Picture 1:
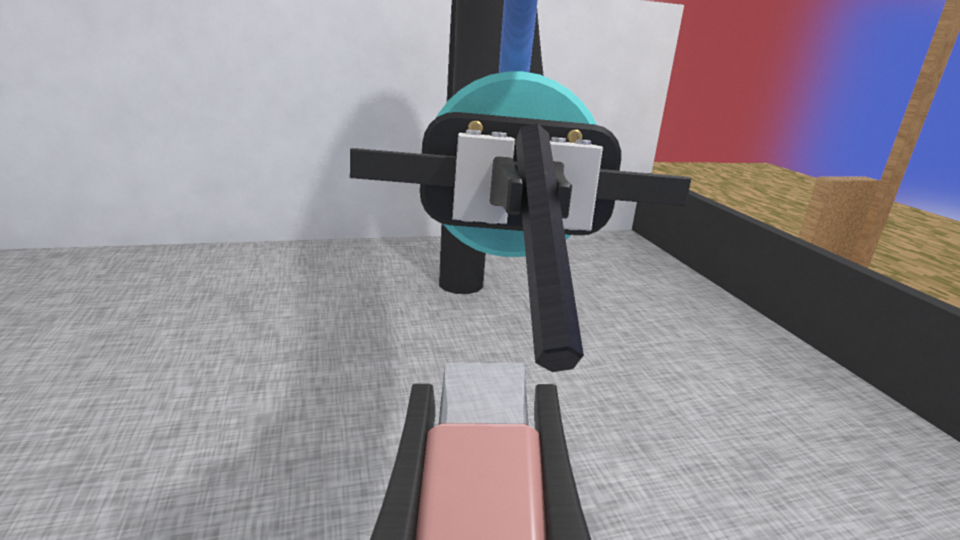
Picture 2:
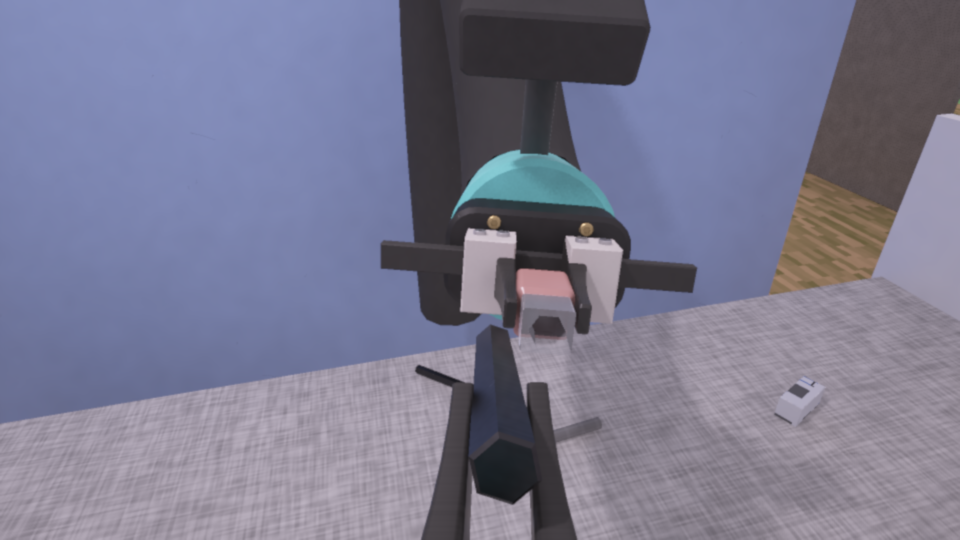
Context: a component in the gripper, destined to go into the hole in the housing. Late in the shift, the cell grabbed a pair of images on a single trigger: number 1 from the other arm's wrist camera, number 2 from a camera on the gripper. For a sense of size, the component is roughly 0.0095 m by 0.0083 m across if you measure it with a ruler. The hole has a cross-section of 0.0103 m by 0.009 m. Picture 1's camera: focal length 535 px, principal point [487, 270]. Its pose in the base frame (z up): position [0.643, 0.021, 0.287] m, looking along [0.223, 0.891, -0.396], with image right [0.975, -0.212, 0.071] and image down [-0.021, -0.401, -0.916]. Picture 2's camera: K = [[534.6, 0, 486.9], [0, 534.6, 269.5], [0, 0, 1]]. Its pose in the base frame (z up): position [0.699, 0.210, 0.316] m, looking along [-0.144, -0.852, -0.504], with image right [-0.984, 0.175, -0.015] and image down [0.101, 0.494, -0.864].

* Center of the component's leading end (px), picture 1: [559, 361]
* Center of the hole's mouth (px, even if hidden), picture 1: [484, 387]
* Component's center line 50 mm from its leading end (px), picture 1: [538, 190]
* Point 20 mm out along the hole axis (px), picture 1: [486, 312]
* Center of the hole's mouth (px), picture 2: [547, 332]
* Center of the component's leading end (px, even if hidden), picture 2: [493, 341]
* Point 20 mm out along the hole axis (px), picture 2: [553, 364]
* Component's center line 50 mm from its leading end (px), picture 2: [499, 406]
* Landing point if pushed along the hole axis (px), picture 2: [494, 331]
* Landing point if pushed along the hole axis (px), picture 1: [563, 390]

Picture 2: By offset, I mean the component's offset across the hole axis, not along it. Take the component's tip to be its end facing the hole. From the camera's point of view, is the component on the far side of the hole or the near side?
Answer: The near side

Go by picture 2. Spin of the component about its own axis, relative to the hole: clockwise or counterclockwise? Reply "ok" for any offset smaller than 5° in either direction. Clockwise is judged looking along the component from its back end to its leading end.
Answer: Clockwise

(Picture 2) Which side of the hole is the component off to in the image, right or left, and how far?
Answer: Left, 14 mm

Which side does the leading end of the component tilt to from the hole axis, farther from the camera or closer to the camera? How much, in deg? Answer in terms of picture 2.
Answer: Farther, 11°

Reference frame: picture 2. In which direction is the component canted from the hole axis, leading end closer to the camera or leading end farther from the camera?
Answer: Farther

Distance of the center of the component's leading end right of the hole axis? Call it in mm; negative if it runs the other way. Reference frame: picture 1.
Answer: 14

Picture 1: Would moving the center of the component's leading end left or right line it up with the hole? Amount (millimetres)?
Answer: Left, 14 mm

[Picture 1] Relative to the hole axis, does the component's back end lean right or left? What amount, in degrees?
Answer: Left, 1°

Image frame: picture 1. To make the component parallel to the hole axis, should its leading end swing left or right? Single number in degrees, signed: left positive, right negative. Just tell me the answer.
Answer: 1
